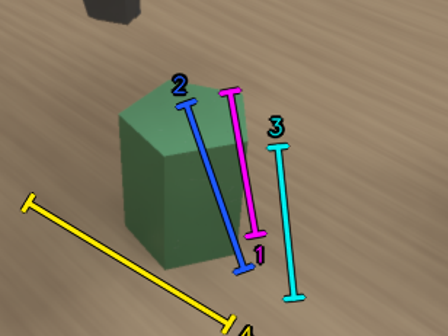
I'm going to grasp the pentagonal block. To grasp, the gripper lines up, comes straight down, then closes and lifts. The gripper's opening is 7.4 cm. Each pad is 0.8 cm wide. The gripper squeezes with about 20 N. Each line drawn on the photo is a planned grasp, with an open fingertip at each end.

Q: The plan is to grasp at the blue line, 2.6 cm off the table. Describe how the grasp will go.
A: It's held firmly, and lifts cleanly.
